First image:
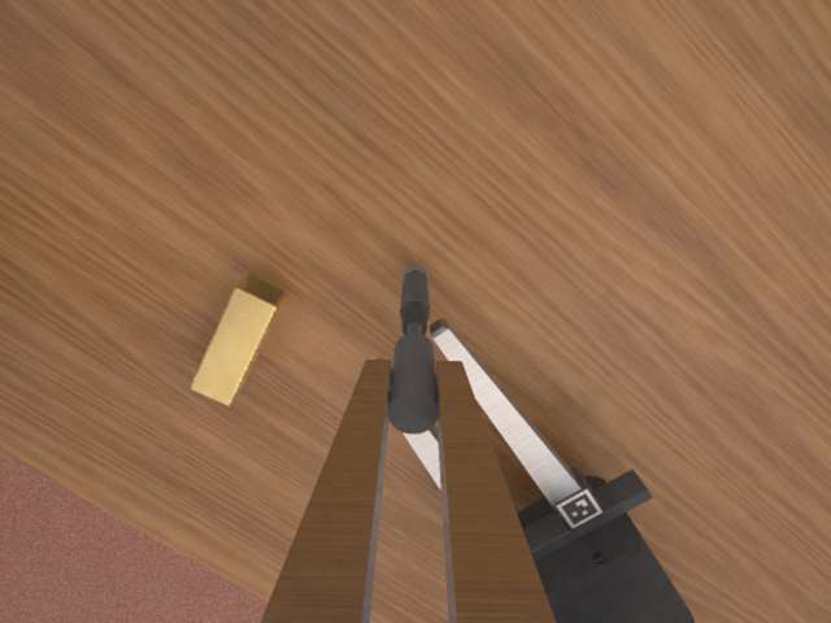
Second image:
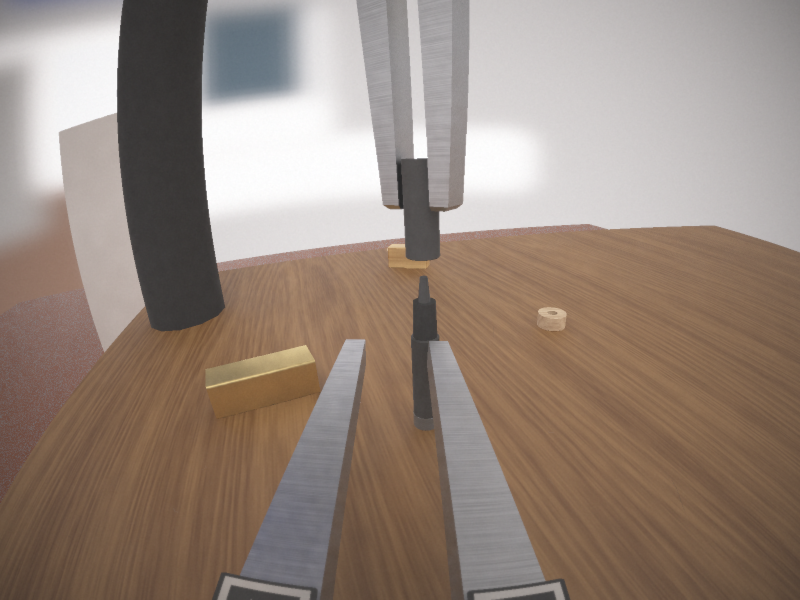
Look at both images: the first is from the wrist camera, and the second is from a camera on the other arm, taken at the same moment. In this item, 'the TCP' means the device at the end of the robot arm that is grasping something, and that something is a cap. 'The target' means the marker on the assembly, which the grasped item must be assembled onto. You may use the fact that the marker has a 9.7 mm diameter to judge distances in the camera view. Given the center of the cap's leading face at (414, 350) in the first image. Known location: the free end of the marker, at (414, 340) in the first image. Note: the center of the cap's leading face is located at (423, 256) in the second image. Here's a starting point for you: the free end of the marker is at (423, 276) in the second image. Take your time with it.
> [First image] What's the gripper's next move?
It's lined up and straight, so push it straight on.
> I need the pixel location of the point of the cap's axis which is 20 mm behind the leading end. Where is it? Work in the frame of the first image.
(413, 382)
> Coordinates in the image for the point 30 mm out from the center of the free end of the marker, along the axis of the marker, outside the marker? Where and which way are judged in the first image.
(413, 386)
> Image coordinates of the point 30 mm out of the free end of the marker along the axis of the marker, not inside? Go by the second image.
(420, 195)
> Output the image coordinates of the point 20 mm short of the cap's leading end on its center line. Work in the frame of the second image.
(421, 201)
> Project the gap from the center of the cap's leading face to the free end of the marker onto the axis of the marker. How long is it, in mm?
7.7 mm
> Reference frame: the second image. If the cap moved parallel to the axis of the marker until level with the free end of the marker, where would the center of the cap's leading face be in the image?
(423, 276)
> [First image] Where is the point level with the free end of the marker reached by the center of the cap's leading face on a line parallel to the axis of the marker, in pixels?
(414, 340)
